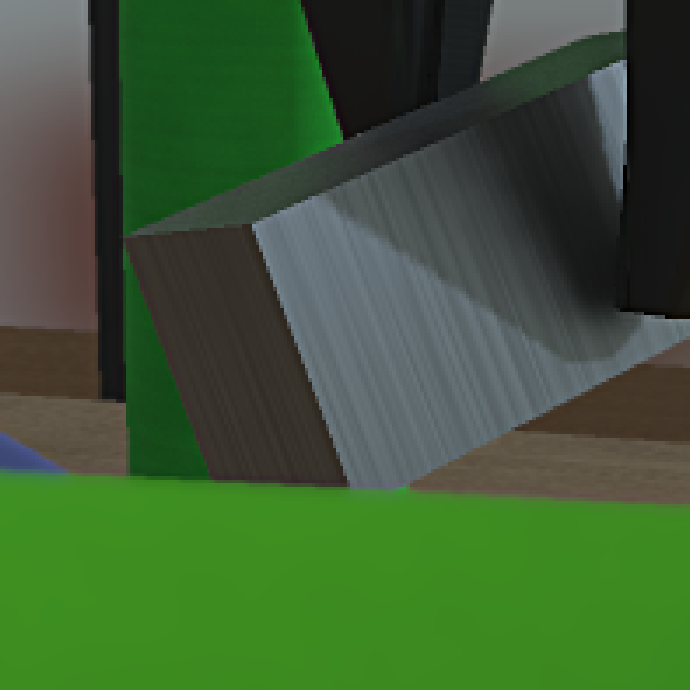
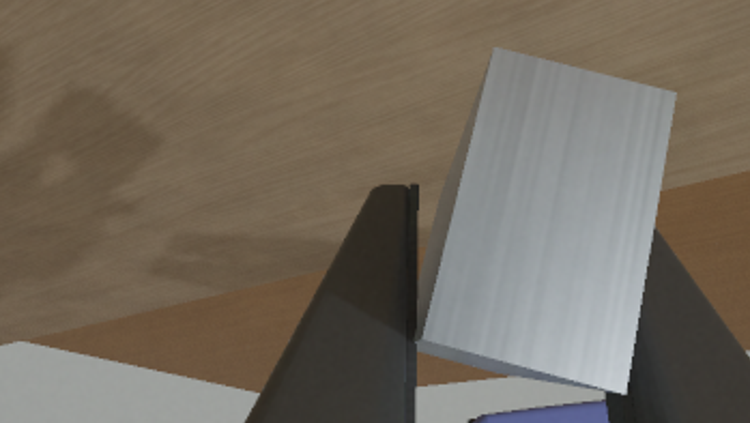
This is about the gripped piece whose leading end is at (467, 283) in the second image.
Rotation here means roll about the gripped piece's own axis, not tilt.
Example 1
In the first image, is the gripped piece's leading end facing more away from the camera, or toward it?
Toward
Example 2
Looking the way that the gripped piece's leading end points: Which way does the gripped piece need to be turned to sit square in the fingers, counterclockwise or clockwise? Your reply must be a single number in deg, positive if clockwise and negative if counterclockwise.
-13
